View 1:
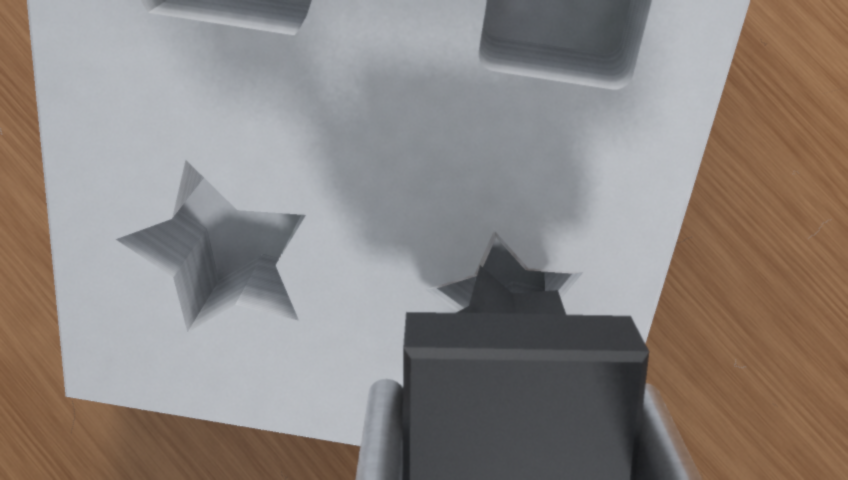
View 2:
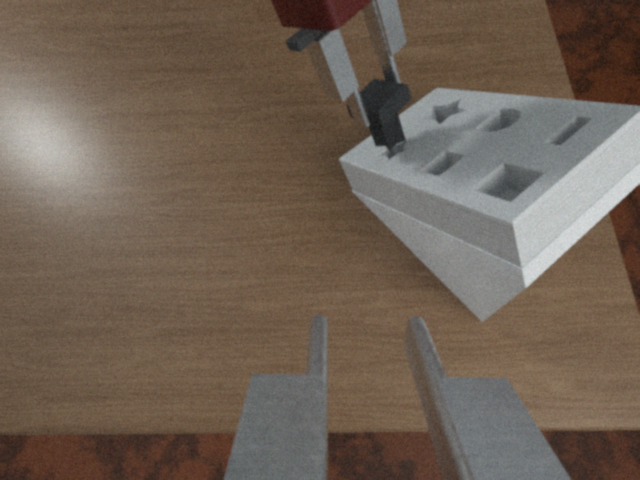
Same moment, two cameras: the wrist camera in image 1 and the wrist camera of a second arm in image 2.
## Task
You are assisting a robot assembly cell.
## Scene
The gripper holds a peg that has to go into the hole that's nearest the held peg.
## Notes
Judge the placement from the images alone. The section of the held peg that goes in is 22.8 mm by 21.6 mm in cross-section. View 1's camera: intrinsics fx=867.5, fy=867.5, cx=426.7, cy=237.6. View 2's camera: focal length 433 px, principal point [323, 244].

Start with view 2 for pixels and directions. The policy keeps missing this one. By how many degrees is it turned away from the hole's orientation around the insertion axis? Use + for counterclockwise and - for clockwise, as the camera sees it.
7°

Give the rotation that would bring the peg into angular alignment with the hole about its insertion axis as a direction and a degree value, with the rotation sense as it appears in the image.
clockwise 7 deg

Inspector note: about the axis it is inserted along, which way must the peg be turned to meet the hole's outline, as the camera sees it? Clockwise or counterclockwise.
clockwise

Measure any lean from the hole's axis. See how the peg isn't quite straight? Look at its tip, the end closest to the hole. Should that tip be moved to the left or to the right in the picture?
Right

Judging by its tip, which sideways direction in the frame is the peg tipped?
Left

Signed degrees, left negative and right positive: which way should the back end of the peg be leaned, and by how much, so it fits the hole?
-2°

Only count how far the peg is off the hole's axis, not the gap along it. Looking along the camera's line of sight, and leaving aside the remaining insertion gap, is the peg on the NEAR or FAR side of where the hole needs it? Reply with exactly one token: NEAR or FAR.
FAR

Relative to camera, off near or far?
Far

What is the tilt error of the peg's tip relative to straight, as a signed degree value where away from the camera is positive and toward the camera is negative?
+10°
